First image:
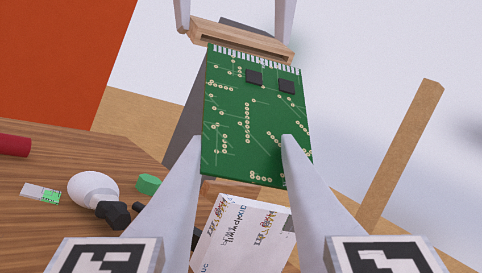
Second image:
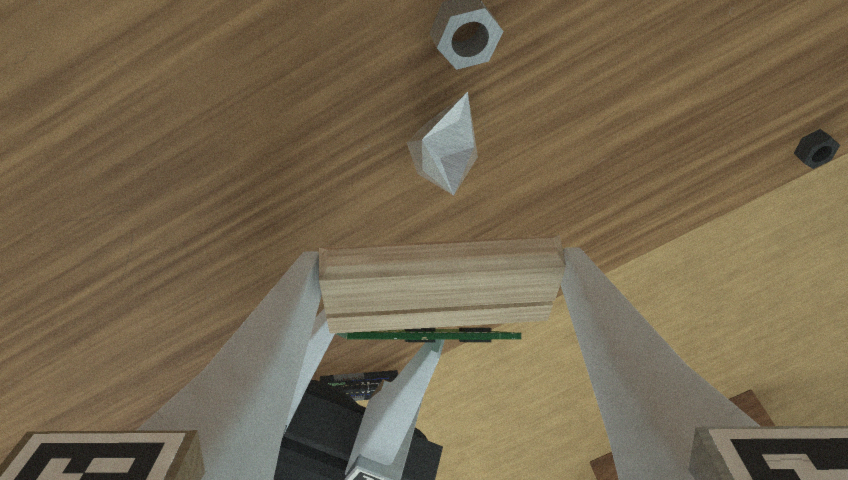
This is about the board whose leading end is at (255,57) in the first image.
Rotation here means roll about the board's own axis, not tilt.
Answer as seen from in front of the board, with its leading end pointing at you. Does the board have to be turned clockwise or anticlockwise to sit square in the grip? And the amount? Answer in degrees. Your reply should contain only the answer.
clockwise, 22°

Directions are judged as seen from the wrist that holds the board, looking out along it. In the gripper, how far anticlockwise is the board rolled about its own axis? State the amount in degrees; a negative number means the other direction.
-22

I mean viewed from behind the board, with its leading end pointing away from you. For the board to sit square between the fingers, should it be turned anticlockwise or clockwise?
anticlockwise
